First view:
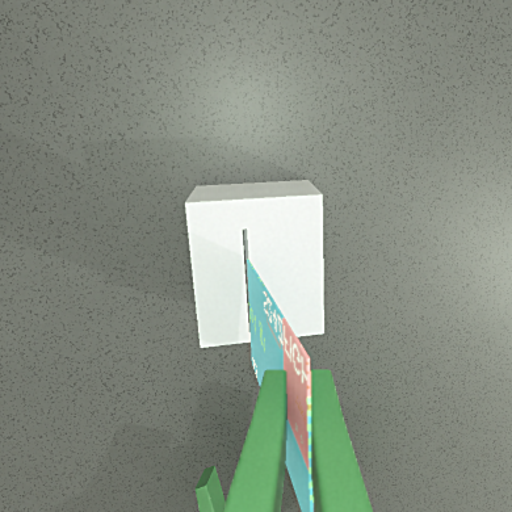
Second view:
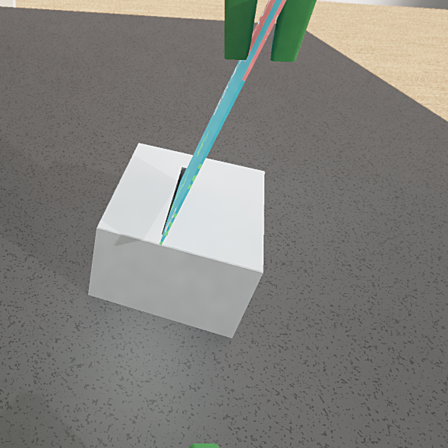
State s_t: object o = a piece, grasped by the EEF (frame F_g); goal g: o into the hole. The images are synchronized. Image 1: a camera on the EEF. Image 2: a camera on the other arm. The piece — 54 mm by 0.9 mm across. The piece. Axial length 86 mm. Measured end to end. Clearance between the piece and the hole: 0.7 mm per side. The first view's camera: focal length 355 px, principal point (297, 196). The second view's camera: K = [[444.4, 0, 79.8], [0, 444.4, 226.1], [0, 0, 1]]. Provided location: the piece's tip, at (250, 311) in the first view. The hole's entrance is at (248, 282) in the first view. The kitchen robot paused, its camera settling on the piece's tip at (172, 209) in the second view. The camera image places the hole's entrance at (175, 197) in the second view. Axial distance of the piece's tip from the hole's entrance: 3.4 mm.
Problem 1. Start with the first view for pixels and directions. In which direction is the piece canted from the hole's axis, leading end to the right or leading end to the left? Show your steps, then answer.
Leading end at (250, 311)
50 mm back along its center line: (276, 371)
If it were straight, that would be at (252, 386)
The difference has a component of 24.1 px to the right
At about 2.8 px/mm, that's 24.1 / 2.8 = 8.6 mm
Its rear end leans asin(8.6 / 50) = 10° that way, so its leading end points to the left
Answer: Left
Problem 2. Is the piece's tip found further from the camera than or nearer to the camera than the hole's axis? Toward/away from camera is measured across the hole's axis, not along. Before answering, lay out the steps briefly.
The first view: leading end at (250, 311), hole at (248, 282)
The second view: leading end at (172, 209), hole at (175, 197)
Let g be the gap along the axis, d the offset away from the first view's camera, and s the offset to the right in the first view
s ≈ 0.7 mm
In the first view it looks 14.2 mm out along the axis: 0.44 g + 0.9 d = 14.2
In the second view it looks -5.0 mm out along the axis: 0.83 g - 0.55 d - 0.03 s = -5.0
Solving: g = 3.4 mm, d = 14.1 mm
Answer: Further
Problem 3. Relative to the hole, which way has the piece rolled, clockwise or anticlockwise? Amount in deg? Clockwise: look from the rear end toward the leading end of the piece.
Clockwise, 1°
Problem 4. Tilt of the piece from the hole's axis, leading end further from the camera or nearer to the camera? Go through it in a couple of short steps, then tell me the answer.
Leading end at (250, 311)
50 mm back along its center line: (276, 371)
If it were straight, that would be at (252, 386)
The difference has a component of 10.2 px nearer to the camera
At about 2.38 px/mm, that's 10.2 / 2.38 = 4.3 mm
Its rear end leans asin(4.3 / 50) = 5° that way, so its leading end points further from the camera
Answer: Further
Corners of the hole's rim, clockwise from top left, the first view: (242, 229), (247, 228), (253, 331), (249, 331)
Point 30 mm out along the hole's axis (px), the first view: (248, 315)
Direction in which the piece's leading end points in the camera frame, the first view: [-0.31, -0.13, 0.94]
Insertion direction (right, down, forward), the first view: [-0.14, -0.22, 0.96]
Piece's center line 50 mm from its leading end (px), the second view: (228, 96)
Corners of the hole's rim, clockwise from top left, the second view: (181, 166), (186, 168), (167, 235), (161, 234)
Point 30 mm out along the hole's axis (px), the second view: (191, 136)
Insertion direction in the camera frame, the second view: [-0.08, 0.77, 0.63]
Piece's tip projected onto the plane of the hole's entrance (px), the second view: (170, 215)
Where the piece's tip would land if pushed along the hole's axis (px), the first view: (250, 307)
